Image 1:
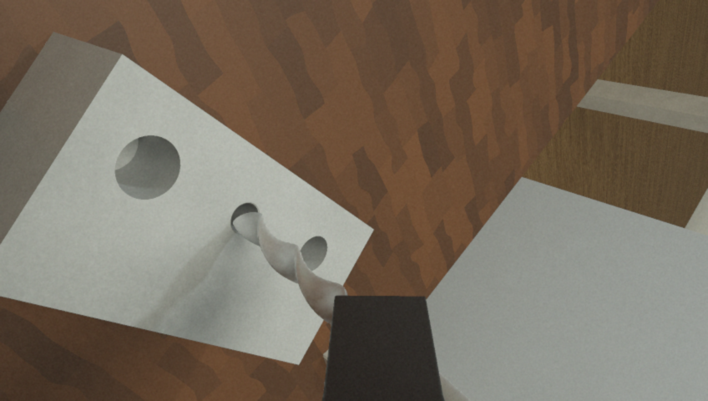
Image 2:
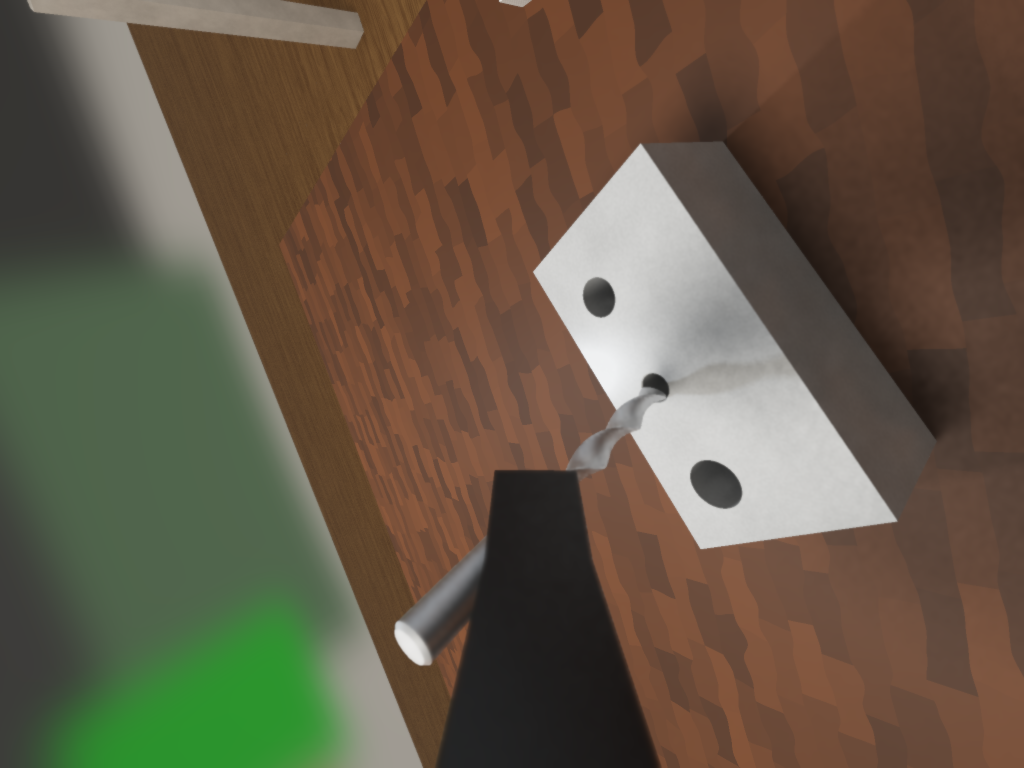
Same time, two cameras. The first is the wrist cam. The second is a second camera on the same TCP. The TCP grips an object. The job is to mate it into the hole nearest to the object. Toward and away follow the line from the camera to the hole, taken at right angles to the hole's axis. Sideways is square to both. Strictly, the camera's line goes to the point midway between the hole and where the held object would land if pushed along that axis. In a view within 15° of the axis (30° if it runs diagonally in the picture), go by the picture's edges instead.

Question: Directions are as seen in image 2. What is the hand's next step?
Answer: Swing the object's back end 8° toward the top of the picture and 7° further from the camera, pivoting on its leading end. Move the object 1.2 mm toward the top of the picture. Then push it straight in.
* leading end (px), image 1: (246, 219)
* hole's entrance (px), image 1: (245, 218)
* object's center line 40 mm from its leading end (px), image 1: (325, 295)
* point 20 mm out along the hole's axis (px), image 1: (292, 246)
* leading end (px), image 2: (653, 393)
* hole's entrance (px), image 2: (654, 387)
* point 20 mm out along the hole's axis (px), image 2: (611, 413)
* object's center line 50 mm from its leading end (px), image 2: (558, 492)
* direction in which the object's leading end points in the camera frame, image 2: [0.60, -0.39, 0.69]
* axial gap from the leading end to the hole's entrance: 1.8 mm
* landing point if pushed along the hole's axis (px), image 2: (656, 391)
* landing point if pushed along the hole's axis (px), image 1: (242, 216)
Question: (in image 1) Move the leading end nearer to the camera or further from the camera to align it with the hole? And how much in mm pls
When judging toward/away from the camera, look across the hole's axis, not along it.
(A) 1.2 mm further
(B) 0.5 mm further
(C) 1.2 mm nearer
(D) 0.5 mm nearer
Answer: A
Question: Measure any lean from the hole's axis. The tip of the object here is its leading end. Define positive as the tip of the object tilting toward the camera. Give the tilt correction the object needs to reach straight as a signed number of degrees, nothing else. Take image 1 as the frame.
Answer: 8
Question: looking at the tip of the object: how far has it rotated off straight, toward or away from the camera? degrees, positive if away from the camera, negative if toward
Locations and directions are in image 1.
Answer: +8°
